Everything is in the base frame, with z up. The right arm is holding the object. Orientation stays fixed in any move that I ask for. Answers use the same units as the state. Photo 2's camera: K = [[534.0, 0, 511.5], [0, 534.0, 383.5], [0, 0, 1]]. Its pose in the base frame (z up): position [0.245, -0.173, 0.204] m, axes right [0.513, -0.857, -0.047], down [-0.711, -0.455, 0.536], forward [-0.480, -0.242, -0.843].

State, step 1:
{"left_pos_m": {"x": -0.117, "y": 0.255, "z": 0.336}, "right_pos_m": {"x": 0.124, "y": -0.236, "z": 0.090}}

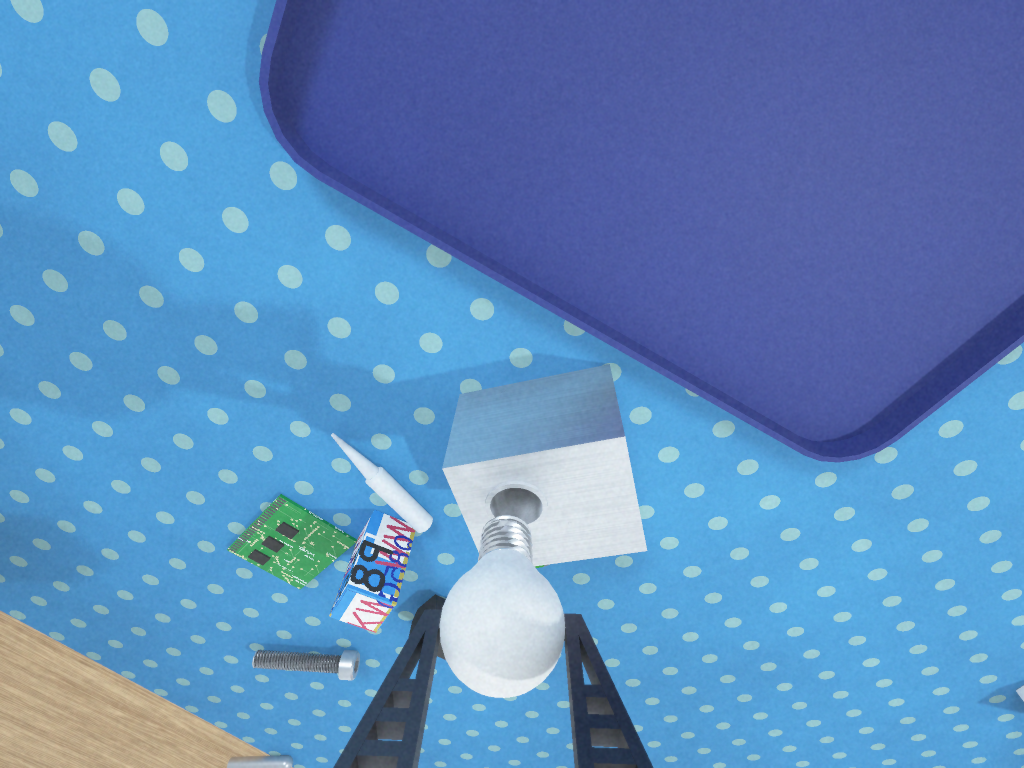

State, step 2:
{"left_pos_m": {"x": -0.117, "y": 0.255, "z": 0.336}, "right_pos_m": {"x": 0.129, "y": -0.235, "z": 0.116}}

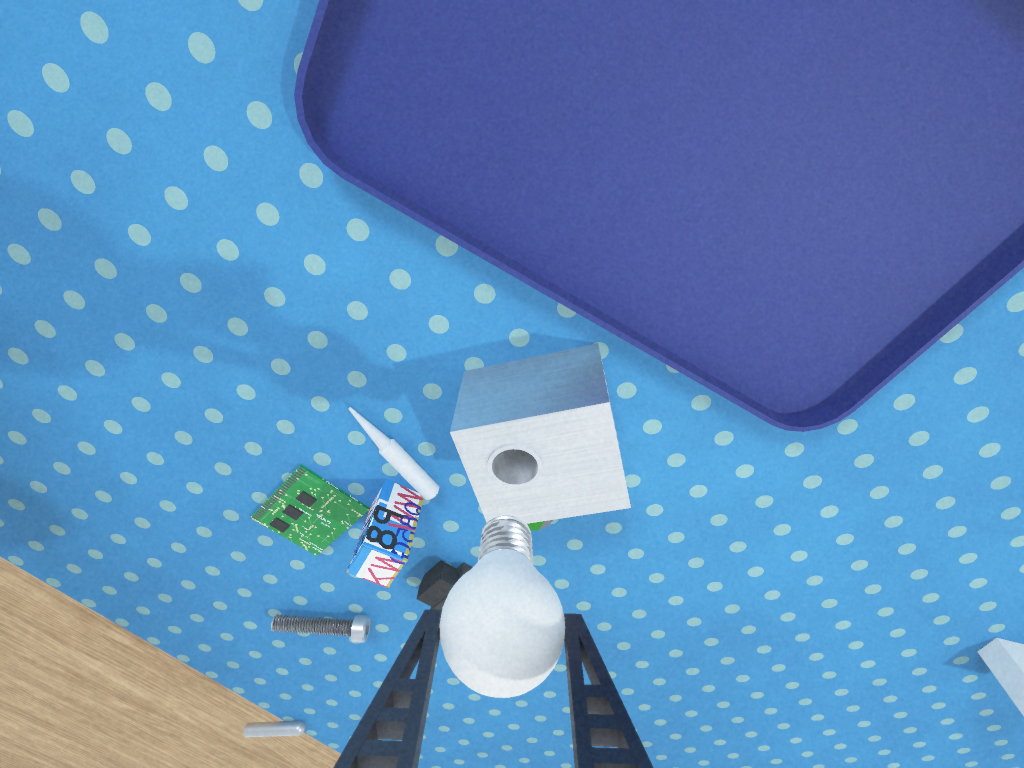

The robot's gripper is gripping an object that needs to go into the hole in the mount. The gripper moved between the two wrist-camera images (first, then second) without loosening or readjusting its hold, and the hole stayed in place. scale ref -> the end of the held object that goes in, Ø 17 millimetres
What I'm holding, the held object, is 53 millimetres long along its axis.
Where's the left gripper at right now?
{"x": -0.117, "y": 0.255, "z": 0.336}

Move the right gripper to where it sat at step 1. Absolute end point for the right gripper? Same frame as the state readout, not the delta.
{"x": 0.124, "y": -0.236, "z": 0.090}

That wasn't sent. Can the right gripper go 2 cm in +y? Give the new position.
{"x": 0.129, "y": -0.215, "z": 0.116}
